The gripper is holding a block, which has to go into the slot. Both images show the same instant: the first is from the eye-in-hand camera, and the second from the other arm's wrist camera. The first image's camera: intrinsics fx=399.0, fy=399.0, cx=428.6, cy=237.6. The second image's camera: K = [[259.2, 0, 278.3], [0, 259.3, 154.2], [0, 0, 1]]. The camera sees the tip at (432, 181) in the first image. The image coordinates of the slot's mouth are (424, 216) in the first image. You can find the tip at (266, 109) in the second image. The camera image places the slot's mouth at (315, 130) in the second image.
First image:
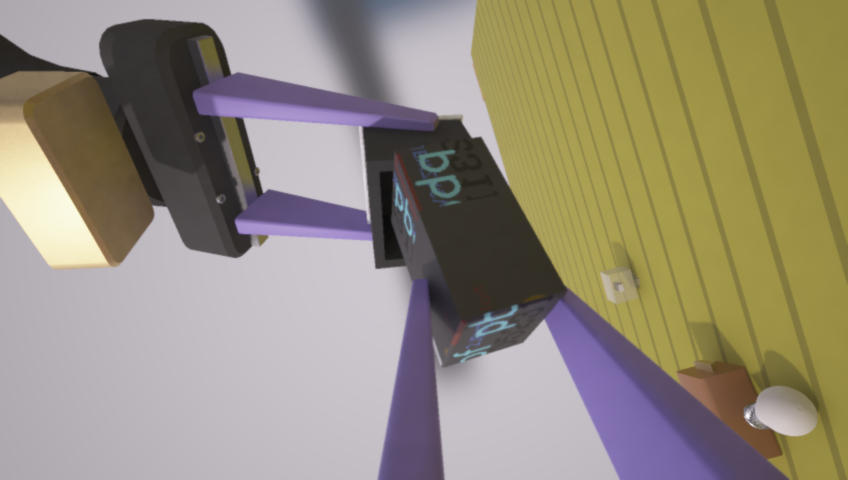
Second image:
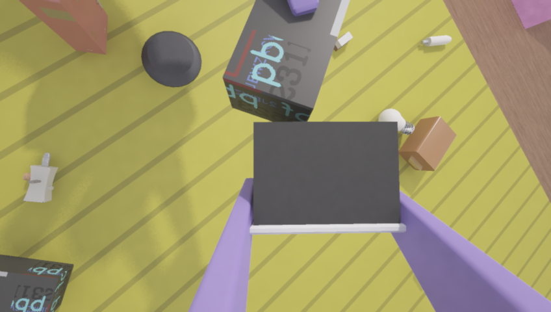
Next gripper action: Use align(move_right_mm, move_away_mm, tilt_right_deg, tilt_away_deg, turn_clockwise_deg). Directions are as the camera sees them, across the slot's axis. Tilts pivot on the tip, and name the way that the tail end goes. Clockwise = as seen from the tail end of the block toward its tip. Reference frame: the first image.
align(-7.0, 21.1, -3, -22, 0)
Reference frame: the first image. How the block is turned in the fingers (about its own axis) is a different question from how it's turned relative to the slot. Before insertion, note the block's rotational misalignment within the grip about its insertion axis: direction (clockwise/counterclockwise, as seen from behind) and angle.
Clockwise, 5.6°
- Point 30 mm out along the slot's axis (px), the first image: (438, 261)
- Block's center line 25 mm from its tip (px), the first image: (455, 235)
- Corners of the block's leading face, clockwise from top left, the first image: (396, 149), (477, 136), (459, 205), (392, 218)
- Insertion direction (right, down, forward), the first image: [-0.17, -0.60, 0.78]
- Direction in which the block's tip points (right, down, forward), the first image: [-0.31, -0.81, 0.50]
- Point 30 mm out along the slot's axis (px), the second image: (314, 65)
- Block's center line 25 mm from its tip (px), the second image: (284, 62)
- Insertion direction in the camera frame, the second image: [0.01, 1.00, -0.05]
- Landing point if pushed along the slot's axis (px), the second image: (267, 130)
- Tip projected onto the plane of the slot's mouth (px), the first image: (427, 168)
